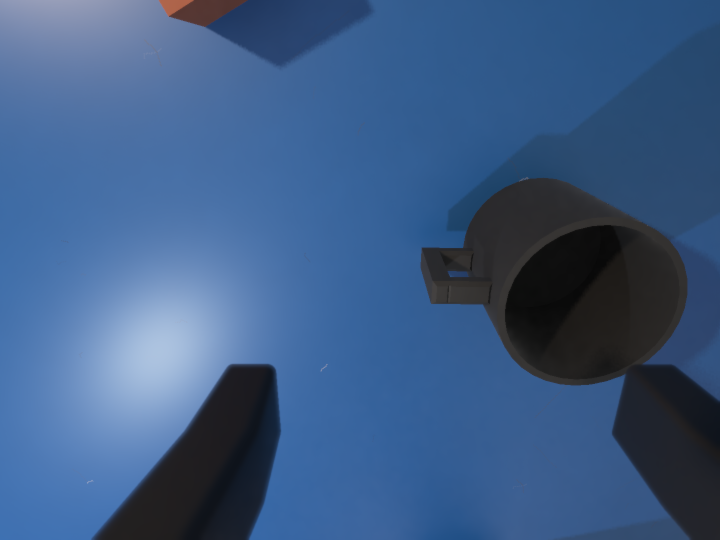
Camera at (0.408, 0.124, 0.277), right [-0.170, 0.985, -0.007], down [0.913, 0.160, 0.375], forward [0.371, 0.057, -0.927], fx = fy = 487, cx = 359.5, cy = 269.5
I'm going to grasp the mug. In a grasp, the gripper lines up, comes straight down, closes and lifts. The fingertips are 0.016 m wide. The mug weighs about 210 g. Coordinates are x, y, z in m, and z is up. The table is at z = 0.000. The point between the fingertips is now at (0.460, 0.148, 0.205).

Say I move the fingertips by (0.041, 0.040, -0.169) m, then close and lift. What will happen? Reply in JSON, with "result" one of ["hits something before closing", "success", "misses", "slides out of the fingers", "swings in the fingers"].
{"result": "success"}
